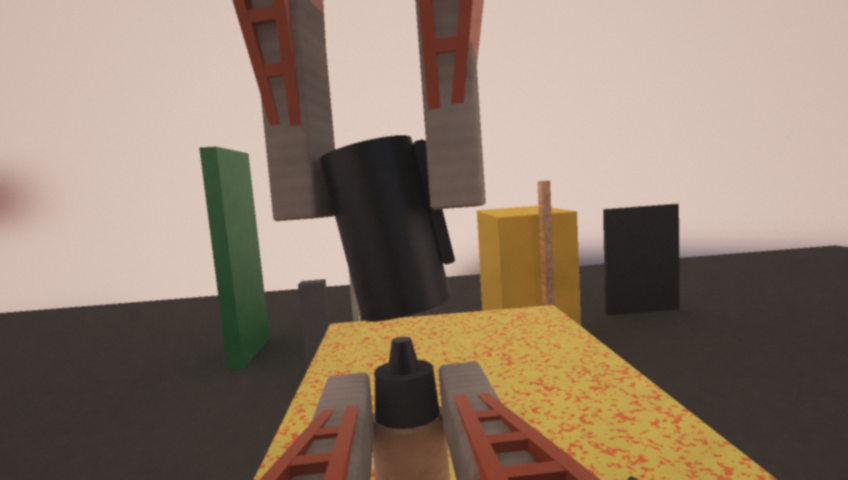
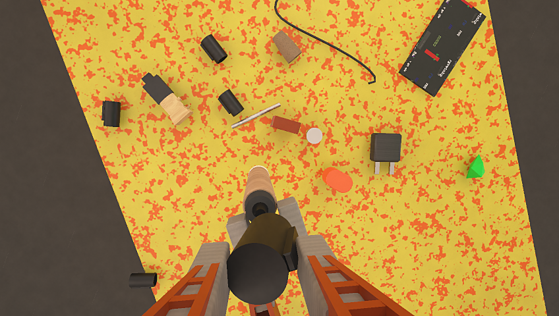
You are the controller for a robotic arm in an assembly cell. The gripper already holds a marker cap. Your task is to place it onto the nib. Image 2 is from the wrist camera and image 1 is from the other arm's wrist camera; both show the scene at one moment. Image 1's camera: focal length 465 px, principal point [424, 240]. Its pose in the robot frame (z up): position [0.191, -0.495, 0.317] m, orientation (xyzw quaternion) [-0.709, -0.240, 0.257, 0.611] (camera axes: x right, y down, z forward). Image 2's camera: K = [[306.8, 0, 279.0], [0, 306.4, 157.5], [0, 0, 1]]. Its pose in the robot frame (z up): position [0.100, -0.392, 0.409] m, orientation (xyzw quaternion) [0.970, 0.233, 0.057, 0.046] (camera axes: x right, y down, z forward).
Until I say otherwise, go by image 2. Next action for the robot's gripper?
Tilt the marker cap's back end 10° to the right, pivoting on its leading end. Shift the marker cap 3.2 mm to the left and 6.8 mm toward the viewer. Then push it straight on.

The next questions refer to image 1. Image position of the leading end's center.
[406, 307]

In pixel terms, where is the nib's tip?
[401, 339]

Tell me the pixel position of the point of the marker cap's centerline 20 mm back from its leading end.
[382, 211]

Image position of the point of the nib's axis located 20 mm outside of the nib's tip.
[394, 248]

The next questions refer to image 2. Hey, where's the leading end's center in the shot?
[270, 235]

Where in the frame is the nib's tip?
[260, 214]

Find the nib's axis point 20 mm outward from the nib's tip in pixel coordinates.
[261, 228]

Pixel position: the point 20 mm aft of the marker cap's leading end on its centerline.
[262, 256]

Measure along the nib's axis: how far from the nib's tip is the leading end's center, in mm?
8.6 mm

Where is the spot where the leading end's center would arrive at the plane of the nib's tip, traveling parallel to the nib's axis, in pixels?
[269, 229]

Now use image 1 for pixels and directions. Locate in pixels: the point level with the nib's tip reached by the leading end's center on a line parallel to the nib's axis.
[410, 348]

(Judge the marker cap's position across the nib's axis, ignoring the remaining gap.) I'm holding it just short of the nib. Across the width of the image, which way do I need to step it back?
To the left.
